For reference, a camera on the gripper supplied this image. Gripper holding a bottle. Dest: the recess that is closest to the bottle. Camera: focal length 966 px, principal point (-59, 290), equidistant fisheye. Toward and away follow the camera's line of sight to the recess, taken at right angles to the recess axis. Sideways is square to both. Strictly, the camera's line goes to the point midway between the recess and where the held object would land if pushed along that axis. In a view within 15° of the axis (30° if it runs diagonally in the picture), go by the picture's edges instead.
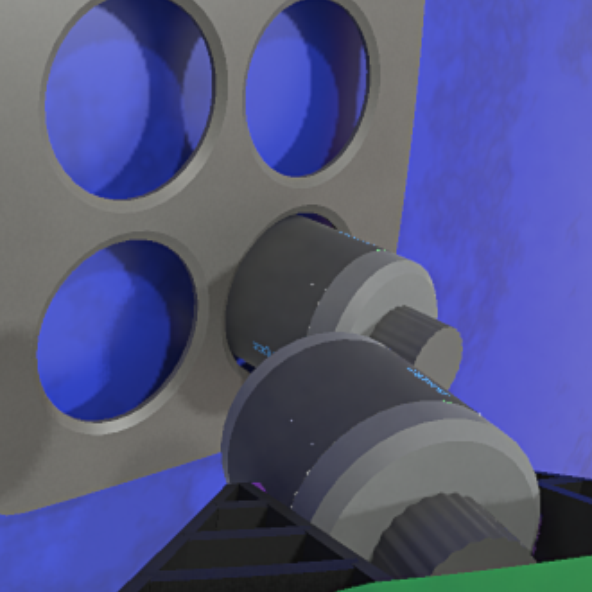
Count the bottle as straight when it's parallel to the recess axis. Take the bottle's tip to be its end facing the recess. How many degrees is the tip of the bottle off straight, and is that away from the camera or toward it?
26°, away from the camera

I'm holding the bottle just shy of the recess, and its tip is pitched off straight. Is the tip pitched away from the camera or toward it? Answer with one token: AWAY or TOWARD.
AWAY

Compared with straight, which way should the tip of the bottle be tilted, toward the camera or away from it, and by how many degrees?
Toward the camera, 26°

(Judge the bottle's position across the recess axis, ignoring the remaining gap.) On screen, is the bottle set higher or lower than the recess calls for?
higher

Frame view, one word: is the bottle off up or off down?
up

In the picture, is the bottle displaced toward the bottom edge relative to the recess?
No

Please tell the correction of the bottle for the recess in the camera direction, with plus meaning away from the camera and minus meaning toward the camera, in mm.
-3.5 mm
